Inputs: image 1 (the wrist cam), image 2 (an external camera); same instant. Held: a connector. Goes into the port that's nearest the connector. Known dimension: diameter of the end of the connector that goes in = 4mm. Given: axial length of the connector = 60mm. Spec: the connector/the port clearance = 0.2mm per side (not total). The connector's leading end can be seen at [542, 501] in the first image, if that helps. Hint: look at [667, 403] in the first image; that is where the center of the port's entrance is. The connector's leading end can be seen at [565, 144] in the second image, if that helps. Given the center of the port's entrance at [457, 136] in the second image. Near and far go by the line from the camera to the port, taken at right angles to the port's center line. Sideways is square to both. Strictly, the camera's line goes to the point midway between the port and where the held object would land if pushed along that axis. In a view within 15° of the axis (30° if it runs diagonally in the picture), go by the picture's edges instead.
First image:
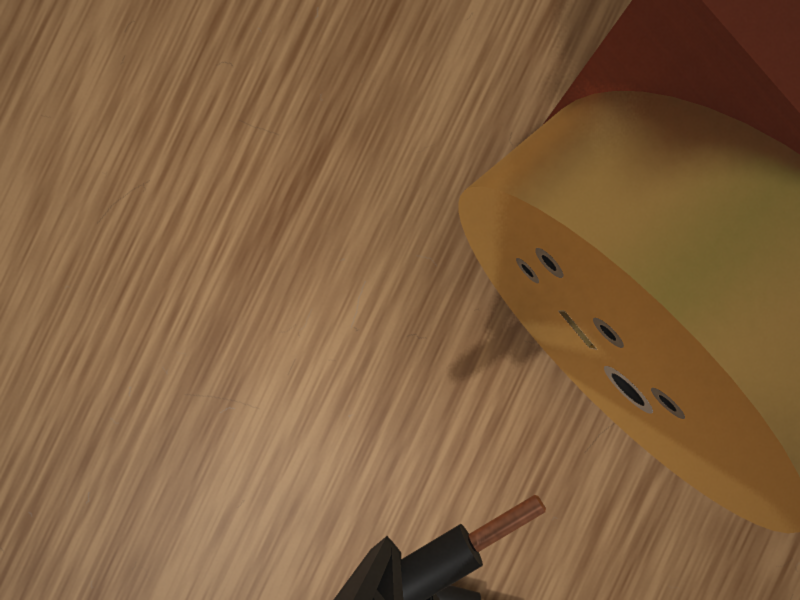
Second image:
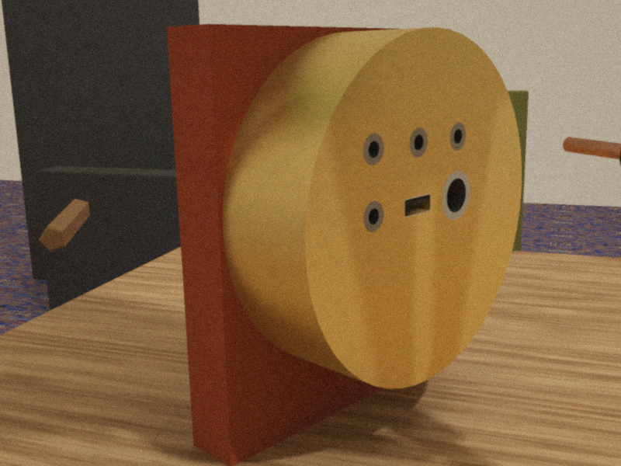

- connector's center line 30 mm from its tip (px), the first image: [424, 572]
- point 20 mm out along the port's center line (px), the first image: [596, 462]
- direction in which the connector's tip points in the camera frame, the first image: [0.84, -0.53, -0.05]
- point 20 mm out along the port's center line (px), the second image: [518, 140]
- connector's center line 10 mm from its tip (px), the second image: [600, 148]
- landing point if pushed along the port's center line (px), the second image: [456, 136]
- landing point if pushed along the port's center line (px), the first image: [664, 399]

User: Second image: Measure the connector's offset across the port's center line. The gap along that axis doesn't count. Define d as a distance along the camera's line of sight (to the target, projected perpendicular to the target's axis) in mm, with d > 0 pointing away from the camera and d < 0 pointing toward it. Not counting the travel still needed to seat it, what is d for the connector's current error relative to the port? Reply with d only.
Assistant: -0.9

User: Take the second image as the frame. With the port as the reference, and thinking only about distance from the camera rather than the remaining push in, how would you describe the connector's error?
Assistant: Closer to the camera than the target

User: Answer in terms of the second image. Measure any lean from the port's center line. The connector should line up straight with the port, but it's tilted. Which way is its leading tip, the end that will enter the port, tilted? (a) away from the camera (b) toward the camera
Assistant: a

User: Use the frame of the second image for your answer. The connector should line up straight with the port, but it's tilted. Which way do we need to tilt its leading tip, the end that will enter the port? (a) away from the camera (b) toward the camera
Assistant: b

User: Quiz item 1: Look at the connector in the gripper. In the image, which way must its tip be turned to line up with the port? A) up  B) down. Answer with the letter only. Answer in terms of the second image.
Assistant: B

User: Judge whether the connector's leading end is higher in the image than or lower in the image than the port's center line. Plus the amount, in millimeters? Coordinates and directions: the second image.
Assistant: lower, 0.1 mm
